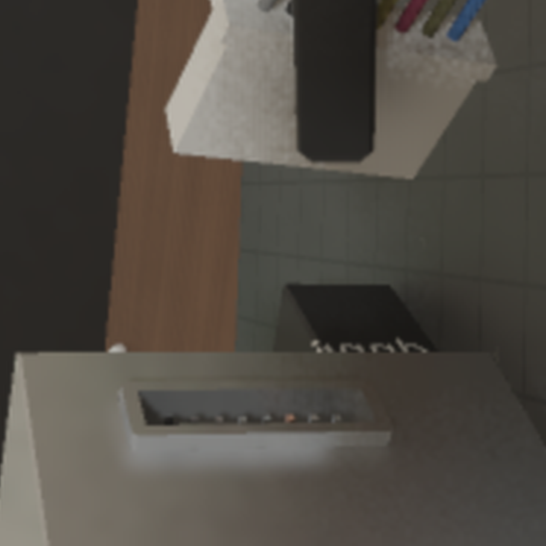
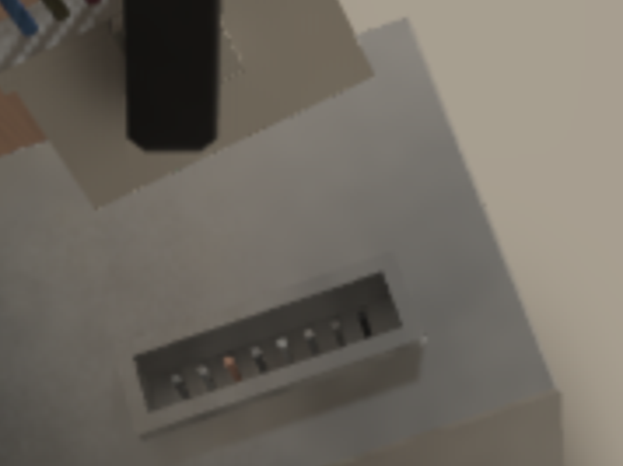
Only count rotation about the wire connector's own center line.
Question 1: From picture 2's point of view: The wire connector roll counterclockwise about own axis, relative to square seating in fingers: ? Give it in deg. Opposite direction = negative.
13
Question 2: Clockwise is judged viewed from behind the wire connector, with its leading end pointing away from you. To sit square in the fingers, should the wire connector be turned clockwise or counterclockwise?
Clockwise
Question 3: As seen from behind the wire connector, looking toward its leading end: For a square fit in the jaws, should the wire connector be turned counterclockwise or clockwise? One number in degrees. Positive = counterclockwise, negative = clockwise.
-13
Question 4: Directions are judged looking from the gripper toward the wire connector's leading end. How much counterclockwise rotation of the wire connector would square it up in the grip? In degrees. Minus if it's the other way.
-13
